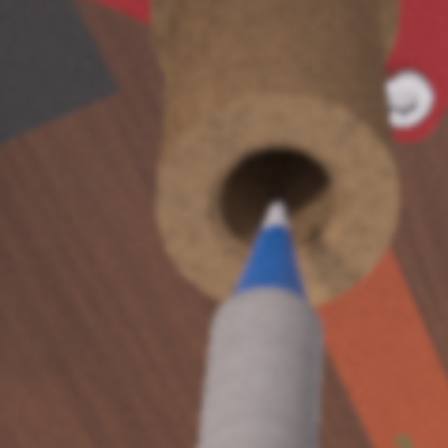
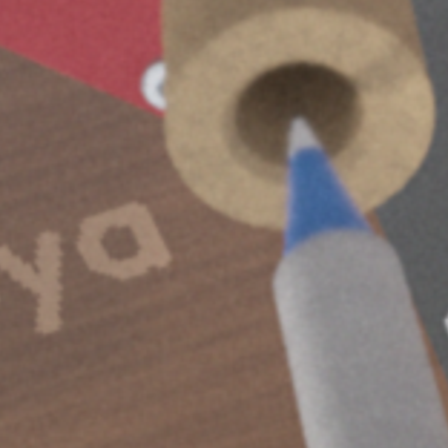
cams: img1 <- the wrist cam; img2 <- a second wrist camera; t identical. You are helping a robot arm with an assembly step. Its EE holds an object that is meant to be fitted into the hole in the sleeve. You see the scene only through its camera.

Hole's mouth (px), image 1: (277, 207)
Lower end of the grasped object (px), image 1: (277, 207)
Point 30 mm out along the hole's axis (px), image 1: (281, 422)
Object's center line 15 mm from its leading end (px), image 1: (268, 321)
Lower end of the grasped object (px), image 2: (298, 124)
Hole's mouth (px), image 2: (300, 122)
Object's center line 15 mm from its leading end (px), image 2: (333, 263)
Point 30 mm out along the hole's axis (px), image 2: (336, 410)
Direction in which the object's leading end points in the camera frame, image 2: [-0.16, -0.54, 0.82]
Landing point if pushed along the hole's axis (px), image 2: (298, 122)
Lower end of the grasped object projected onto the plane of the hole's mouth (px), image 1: (277, 206)
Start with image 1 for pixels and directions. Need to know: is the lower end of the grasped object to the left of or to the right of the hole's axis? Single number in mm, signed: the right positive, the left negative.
0.0
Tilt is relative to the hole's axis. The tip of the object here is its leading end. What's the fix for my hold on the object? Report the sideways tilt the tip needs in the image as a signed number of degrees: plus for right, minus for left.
-3°
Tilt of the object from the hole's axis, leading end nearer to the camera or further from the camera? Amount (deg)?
5° nearer
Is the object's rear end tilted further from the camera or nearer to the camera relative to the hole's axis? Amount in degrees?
5° further
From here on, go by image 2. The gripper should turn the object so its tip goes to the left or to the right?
So the tip goes to the right.
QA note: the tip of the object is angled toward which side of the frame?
Left
